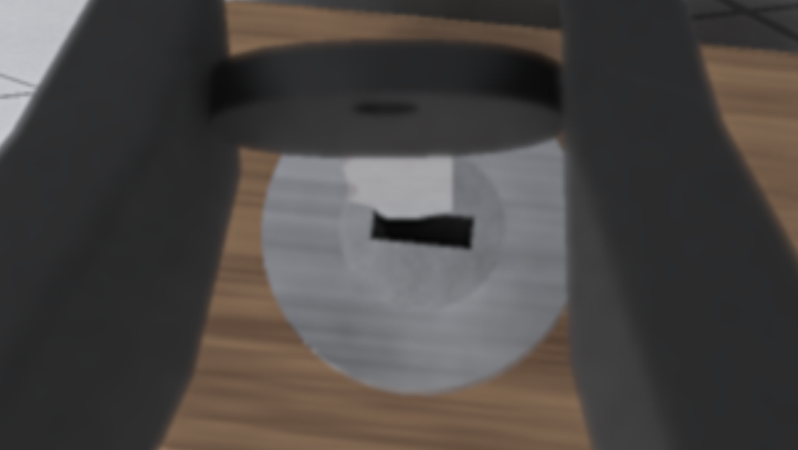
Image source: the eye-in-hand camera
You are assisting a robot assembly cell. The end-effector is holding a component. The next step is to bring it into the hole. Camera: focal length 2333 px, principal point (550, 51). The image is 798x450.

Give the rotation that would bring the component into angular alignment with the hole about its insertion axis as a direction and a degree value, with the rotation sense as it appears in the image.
clockwise 7.2 deg

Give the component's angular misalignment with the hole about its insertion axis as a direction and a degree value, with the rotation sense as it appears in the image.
anticlockwise 7.2 deg

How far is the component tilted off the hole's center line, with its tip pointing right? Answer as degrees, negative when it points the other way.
-3.2

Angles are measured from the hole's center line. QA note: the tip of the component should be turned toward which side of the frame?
Right

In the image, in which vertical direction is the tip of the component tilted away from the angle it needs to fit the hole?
Up
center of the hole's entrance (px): (422, 228)
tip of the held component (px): (402, 203)
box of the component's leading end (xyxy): [387, 189, 417, 217]
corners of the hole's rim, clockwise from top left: (374, 206), (475, 216), (471, 250), (369, 239)
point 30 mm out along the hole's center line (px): (394, 146)
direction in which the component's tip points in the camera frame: [-0.04, 0.21, 0.98]

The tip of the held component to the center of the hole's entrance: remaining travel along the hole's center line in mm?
Unclear from nearly end-on: probably 6 to 26 mm. A look from the side would help.
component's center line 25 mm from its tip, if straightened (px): (375, 129)
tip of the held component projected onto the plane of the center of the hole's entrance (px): (411, 228)
